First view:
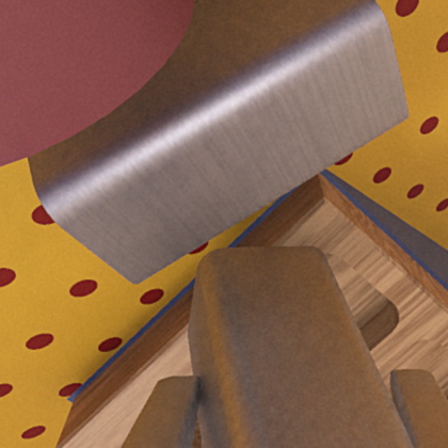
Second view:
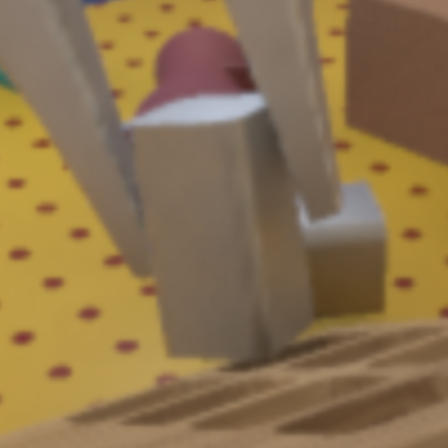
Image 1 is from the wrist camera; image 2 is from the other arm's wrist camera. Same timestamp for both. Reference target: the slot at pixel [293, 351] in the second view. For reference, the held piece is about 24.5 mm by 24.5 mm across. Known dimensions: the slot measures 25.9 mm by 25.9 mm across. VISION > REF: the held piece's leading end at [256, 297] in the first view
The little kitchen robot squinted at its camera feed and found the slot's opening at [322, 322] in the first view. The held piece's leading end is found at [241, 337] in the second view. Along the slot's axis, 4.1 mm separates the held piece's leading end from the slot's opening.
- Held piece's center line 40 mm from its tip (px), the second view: [212, 143]
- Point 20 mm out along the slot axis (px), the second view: [266, 250]
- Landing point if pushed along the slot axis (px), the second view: [247, 357]
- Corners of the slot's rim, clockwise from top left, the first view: [233, 327], [324, 243], [409, 317], [321, 393]

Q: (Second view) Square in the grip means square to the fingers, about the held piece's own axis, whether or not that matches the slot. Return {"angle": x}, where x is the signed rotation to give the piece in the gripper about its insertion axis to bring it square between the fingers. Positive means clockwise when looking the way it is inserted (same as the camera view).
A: {"angle": -12}

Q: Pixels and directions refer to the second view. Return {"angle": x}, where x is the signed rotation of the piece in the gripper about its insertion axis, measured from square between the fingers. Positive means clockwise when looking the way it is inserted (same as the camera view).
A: {"angle": 12}

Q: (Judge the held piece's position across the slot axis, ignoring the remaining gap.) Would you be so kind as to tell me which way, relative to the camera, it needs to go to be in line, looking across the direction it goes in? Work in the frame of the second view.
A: Toward the camera

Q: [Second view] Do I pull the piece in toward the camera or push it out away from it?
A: Pull it in toward the camera, 13.8 mm.
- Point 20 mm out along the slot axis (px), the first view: [336, 393]

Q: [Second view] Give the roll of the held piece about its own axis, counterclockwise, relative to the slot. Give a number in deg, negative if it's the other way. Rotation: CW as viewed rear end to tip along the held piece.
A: 36

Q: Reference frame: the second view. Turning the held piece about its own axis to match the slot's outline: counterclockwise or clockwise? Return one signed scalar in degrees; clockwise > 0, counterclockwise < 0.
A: 36
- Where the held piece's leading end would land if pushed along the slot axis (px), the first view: [256, 285]
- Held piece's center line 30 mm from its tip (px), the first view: [297, 439]

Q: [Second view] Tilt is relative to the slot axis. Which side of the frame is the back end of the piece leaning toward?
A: Right

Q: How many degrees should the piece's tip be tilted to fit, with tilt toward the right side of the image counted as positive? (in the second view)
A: 6°

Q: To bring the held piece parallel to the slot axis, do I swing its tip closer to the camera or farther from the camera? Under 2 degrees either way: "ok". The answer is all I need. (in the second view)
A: Closer

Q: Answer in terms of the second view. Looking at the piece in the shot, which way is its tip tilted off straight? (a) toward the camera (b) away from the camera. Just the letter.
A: b

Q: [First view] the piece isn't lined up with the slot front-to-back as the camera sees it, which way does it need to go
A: back, away from the camera

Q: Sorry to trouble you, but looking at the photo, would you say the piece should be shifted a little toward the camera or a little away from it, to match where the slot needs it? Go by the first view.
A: away
